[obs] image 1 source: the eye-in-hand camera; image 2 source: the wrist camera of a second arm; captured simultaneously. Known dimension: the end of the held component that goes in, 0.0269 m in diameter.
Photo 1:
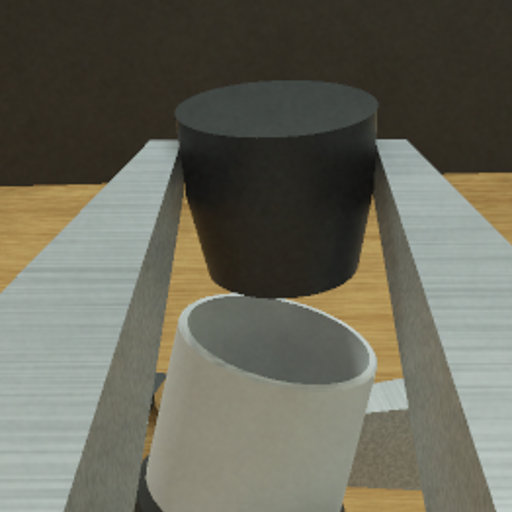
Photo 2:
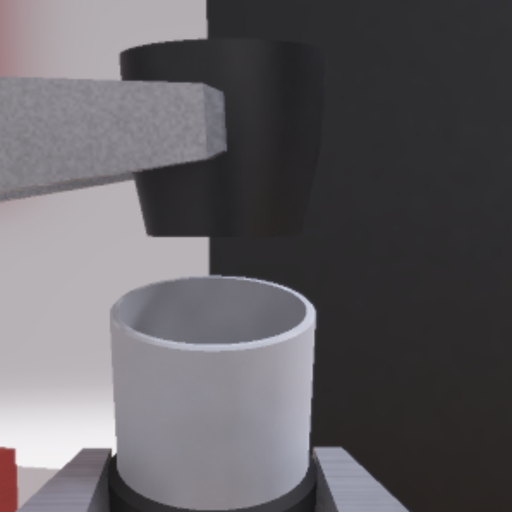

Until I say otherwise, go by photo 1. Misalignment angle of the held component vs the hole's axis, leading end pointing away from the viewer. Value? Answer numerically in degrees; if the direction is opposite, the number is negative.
4

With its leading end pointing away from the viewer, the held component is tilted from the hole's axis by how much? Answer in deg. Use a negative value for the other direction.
4

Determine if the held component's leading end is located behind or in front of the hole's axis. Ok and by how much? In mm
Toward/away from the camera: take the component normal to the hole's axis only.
1.2 mm behind

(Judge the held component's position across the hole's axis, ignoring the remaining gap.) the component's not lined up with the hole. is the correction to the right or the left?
to the right
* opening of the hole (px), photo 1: [278, 337]
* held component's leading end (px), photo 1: [283, 265]
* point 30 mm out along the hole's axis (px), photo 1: [324, 143]
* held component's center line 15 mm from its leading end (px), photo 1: [279, 167]
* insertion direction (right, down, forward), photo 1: [-0.22, 0.96, 0.20]
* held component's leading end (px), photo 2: [224, 235]
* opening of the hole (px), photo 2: [212, 308]
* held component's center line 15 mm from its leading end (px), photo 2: [223, 125]
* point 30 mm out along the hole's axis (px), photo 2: [212, 93]
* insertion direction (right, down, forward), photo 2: [0.00, 0.89, 0.45]
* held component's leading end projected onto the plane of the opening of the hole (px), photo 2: [223, 304]
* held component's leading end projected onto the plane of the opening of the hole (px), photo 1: [268, 330]

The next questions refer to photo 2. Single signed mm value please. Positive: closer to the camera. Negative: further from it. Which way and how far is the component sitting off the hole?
-1.4

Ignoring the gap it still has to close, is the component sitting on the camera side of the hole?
No
